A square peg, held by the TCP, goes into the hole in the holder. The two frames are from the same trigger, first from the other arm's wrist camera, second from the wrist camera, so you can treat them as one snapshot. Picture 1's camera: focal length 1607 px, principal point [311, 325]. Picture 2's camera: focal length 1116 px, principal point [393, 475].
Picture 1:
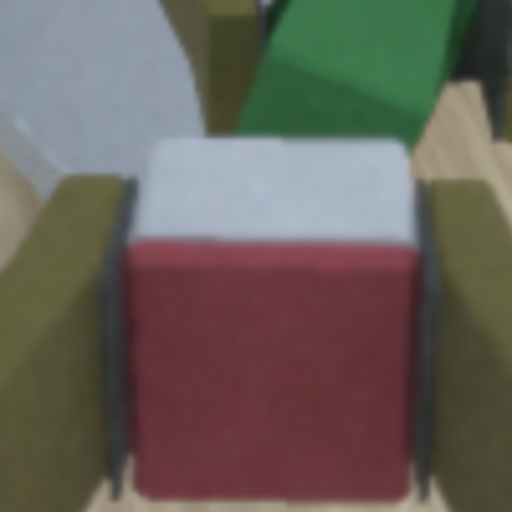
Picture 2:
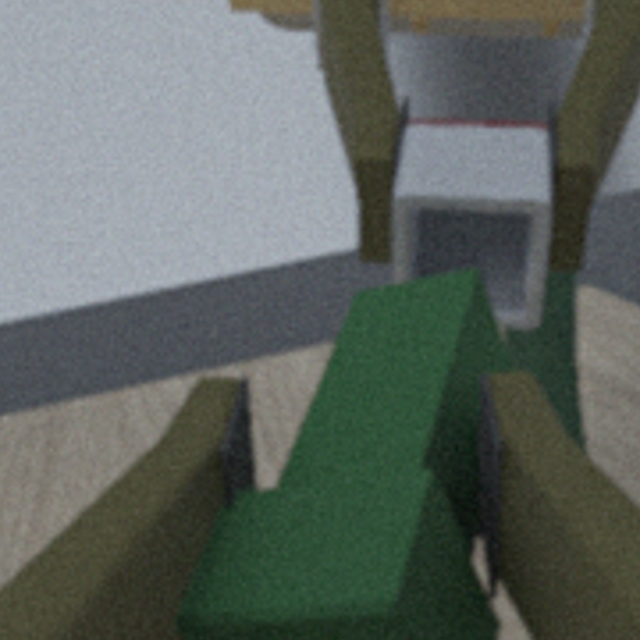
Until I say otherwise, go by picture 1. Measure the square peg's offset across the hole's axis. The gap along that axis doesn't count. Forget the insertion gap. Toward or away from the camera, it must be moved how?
Away from the camera

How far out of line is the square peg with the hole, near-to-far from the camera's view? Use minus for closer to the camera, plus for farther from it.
-3.1 mm

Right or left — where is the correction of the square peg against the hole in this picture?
Left

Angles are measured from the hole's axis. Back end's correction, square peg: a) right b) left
b
